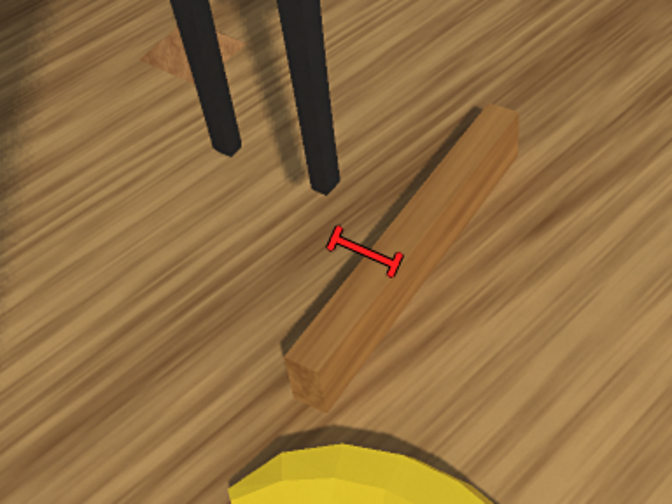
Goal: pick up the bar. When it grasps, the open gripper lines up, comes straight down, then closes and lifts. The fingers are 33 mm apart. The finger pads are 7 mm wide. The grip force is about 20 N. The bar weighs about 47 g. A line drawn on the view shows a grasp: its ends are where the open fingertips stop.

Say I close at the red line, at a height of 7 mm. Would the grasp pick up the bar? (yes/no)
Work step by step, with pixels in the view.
Open fingertips: [334, 238] and [395, 264]
Way in: a finger hits the bar at [405, 232].
Answer: no
